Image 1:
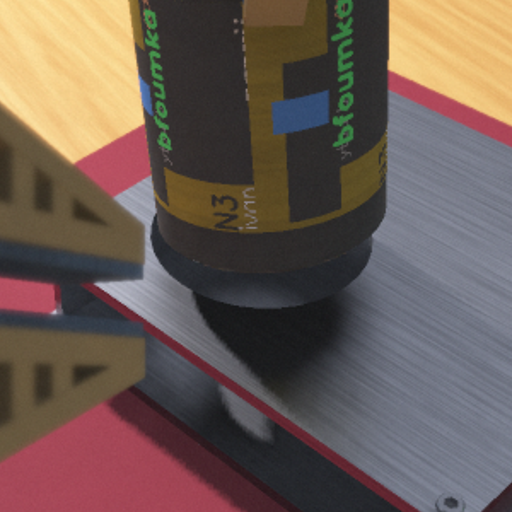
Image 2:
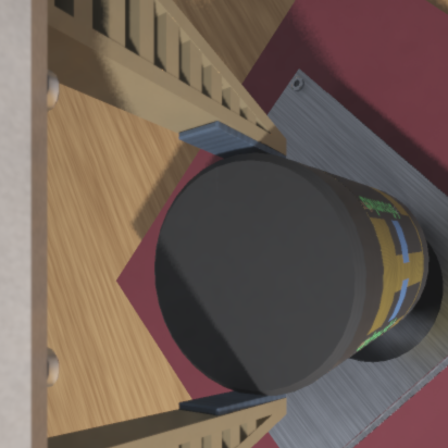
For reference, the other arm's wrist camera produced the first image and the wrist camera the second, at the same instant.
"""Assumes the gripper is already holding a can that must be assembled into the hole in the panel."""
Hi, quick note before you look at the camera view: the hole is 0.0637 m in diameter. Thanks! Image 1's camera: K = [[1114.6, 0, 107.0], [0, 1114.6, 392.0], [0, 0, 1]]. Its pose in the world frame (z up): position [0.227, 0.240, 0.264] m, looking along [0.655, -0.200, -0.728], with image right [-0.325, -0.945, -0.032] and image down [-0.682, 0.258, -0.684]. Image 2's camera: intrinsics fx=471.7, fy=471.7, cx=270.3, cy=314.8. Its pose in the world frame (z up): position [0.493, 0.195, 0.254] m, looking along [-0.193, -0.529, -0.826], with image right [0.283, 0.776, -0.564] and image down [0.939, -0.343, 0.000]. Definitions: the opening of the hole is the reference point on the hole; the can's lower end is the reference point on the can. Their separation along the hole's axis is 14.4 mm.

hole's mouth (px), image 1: (260, 233)
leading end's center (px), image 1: (270, 215)
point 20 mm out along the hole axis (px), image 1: (265, 176)
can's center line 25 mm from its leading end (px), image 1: (265, 131)
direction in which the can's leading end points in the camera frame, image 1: [0.14, 0.78, 0.61]
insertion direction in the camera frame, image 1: [0.03, 0.68, 0.73]
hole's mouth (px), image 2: (368, 289)
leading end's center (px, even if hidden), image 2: (352, 263)
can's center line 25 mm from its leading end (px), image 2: (331, 266)
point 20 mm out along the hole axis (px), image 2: (348, 287)
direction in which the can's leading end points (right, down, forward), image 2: [0.46, -0.14, 0.88]
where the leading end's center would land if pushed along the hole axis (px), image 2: (366, 266)
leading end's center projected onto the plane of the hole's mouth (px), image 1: (266, 256)
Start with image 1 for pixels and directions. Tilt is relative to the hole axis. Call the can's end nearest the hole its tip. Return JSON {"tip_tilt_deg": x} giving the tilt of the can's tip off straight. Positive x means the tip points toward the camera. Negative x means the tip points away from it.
{"tip_tilt_deg": 7}
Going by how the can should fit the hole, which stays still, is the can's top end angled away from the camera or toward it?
The top end is angled 7 degrees away from the camera.
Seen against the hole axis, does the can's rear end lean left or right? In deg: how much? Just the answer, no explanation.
left, 8°
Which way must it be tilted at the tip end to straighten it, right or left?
left
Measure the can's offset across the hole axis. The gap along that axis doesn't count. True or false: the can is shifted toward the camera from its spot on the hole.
True
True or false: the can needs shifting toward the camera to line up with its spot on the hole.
False
